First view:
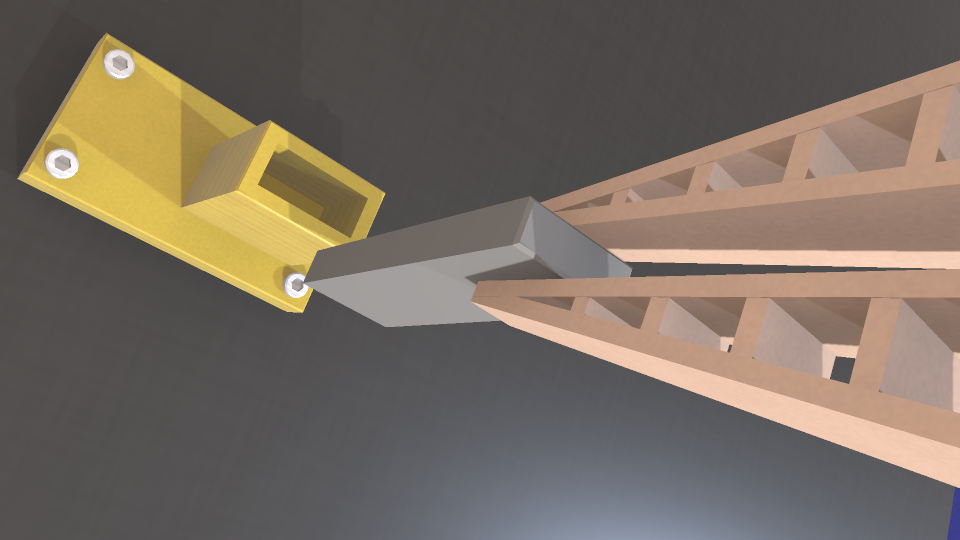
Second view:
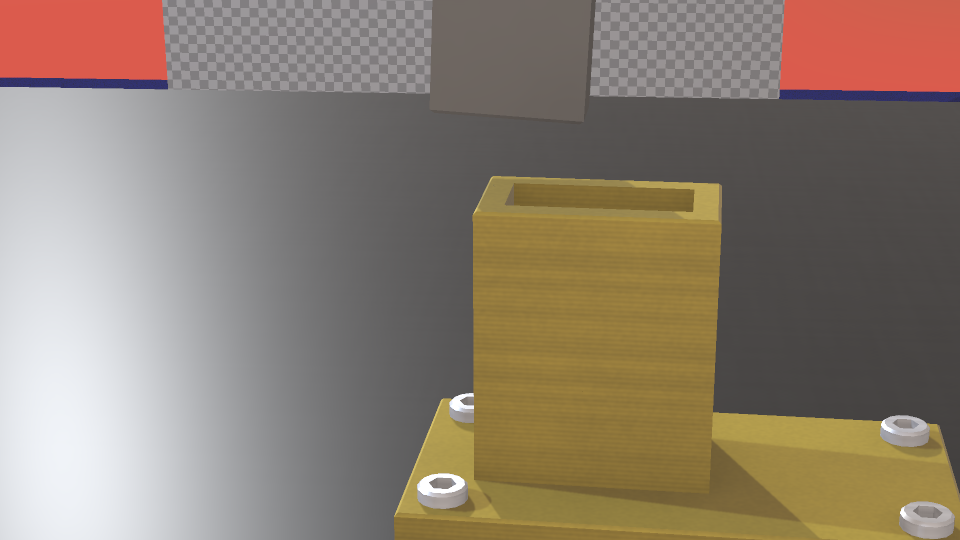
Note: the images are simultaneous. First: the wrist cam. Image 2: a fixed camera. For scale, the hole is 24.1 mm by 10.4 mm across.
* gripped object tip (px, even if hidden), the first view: [351, 289]
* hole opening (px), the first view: [315, 191]
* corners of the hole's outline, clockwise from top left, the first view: [278, 142], [368, 198], [350, 238], [257, 184]
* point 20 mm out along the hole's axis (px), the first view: [358, 181]
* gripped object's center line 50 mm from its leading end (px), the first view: [485, 270]
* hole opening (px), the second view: [600, 197]
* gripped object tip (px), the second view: [509, 112]
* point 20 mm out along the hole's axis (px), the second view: [604, 45]
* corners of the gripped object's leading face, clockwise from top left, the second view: [442, 100], [584, 111], [579, 124], [434, 112]
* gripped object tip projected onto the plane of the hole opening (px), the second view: [509, 159]
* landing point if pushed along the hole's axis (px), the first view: [336, 290]
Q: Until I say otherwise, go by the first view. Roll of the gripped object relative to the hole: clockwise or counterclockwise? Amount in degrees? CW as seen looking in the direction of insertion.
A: clockwise, 1°
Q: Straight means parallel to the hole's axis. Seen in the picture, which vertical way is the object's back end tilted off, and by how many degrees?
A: Up, 3°
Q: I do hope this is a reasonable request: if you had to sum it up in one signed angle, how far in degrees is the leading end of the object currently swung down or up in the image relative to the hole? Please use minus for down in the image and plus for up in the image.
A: -3°
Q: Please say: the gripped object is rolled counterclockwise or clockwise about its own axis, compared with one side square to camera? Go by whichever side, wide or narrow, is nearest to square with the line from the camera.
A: clockwise
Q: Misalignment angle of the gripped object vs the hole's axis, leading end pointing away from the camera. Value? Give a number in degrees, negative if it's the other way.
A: 1
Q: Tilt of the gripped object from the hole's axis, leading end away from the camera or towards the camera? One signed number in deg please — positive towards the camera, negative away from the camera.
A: -1
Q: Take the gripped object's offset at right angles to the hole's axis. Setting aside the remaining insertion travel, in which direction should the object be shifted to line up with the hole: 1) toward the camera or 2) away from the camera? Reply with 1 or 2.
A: 1
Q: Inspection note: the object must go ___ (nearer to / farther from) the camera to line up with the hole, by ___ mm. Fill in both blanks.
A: Nearer to, 1.8 mm
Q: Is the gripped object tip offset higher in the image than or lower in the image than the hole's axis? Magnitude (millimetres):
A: lower, 22.2 mm
